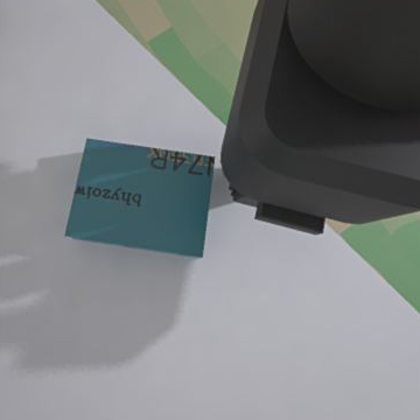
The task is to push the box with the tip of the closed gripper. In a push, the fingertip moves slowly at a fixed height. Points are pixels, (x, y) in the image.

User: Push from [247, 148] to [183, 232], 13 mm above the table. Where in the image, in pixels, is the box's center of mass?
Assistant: [143, 198]

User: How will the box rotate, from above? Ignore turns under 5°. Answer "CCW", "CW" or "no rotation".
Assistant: CW
